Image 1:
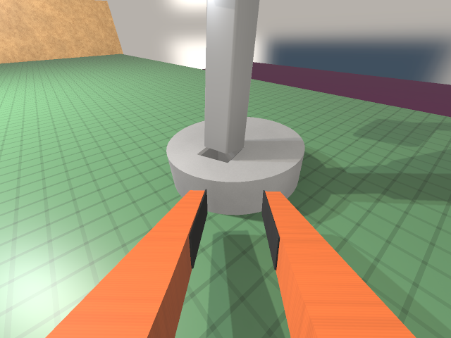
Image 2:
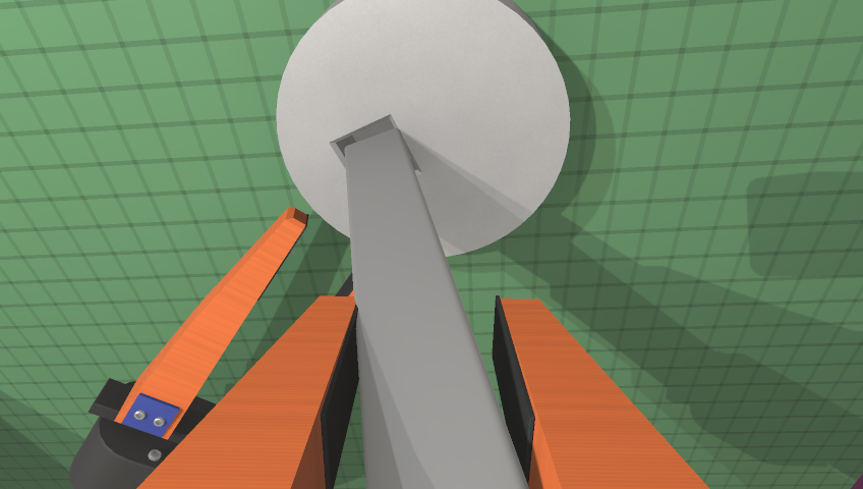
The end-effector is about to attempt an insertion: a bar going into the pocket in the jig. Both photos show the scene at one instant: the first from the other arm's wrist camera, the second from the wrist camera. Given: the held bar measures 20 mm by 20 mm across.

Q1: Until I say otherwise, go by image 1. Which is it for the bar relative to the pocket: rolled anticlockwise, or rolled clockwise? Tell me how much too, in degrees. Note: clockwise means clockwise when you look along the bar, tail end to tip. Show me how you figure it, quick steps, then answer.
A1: Across its tip, its midline runs from (213, 143) to (236, 150)
Matched to the pocket, that would run from (211, 143) to (237, 149)
So it's rolled about 9° clockwise
So: 9 degrees clockwise
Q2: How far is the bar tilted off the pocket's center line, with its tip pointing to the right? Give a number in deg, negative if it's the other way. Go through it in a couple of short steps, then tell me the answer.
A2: Tip at (224, 146)
50 mm back along its center line: (229, 62)
If it were straight, that would be at (219, 63)
The difference has a component of 10.8 px to the right
At about 1.81 px/mm, that's 10.8 / 1.81 = 6.0 mm
Its tail end leans asin(6.0 / 50) = 7° that way, so its tip points to the left
So: -7
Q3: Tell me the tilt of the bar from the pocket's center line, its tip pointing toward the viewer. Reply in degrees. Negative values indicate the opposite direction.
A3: +10
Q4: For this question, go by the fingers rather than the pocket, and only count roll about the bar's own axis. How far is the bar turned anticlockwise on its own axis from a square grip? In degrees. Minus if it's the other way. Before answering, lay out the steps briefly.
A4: Across its tip, its midline runs from (213, 143) to (236, 150)
Square in the fingers, that would run from (216, 142) to (232, 151)
So it's rolled about 18° anticlockwise
So: +18
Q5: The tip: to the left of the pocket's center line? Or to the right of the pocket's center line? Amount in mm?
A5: 1.9 mm right
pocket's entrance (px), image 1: (221, 150)
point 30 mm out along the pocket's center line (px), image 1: (218, 106)
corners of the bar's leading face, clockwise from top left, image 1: (203, 145), (222, 140), (244, 147), (226, 153)
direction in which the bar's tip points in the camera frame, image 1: [-0.08, 0.90, 0.43]
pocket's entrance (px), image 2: (376, 158)
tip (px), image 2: (381, 163)
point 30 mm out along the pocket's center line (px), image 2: (365, 202)
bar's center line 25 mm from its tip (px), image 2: (388, 193)
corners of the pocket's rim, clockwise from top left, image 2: (334, 144), (388, 119), (416, 171), (365, 193)
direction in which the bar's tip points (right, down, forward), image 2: [-0.16, -0.52, 0.84]
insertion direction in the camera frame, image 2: [0.03, -0.60, 0.80]
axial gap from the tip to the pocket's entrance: 2.4 mm
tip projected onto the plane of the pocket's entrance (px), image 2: (381, 160)
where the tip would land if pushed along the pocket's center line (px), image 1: (224, 149)
